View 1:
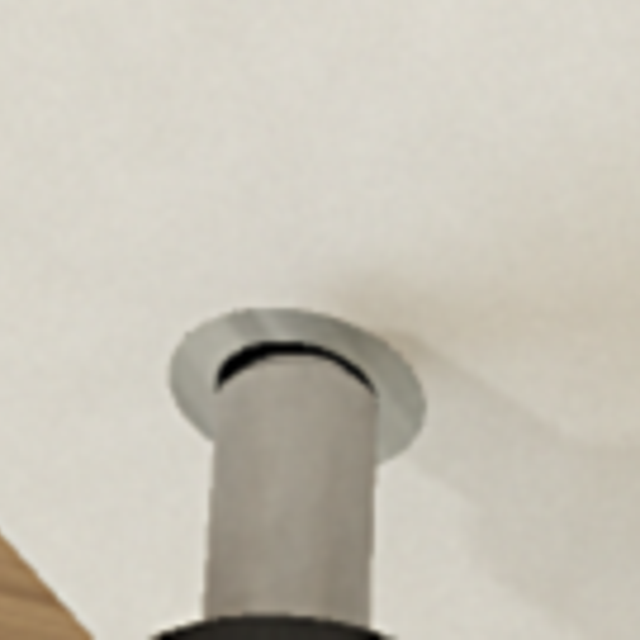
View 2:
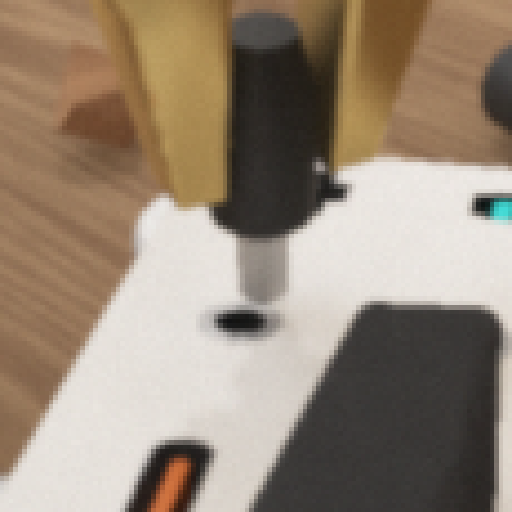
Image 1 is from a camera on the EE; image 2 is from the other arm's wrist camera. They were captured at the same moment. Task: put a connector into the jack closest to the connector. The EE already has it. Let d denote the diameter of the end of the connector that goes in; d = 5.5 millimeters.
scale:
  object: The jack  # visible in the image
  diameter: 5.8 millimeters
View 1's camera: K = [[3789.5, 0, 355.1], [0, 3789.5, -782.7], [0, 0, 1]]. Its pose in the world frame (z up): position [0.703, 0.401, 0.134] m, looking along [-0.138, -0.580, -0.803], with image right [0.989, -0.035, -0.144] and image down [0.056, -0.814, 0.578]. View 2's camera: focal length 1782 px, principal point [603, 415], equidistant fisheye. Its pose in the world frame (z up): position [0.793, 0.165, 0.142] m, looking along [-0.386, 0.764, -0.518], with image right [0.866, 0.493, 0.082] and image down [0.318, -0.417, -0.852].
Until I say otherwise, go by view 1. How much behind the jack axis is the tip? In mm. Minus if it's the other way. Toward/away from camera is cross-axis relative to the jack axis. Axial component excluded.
-3.3
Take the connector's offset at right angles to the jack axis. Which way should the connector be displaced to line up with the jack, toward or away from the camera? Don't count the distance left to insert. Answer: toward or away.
away
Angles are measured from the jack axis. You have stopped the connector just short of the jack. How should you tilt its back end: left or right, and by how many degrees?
Left, 7°
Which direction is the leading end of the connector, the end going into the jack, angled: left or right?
left
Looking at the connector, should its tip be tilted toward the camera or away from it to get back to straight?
away
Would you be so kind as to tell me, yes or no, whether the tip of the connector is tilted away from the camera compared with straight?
No
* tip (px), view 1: [297, 384]
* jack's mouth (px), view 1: [296, 392]
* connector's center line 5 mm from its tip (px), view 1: [291, 522]
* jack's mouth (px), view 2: [240, 321]
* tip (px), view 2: [263, 293]
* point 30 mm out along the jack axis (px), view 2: [237, 50]
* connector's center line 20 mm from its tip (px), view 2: [261, 132]
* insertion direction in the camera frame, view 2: [-0.08, 0.85, 0.52]
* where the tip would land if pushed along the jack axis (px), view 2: [263, 311]
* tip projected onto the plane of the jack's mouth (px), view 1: [307, 333]
